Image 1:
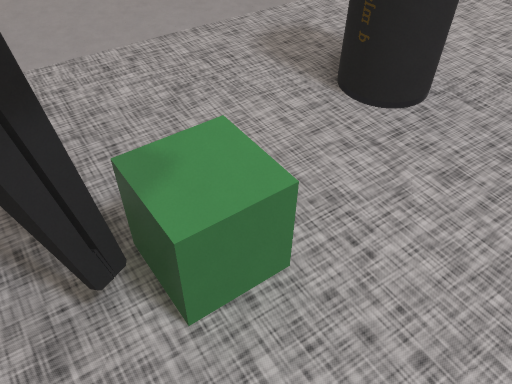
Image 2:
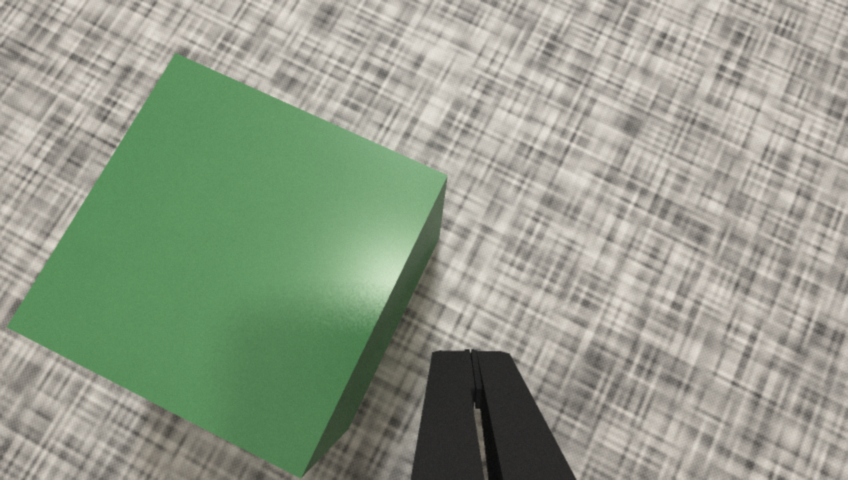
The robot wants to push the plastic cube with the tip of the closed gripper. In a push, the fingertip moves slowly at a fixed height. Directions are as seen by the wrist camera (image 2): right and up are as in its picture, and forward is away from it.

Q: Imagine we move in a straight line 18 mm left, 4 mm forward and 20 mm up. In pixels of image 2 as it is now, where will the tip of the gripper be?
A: [388, 267]

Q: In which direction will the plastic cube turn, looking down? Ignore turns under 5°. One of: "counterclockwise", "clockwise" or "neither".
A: counterclockwise
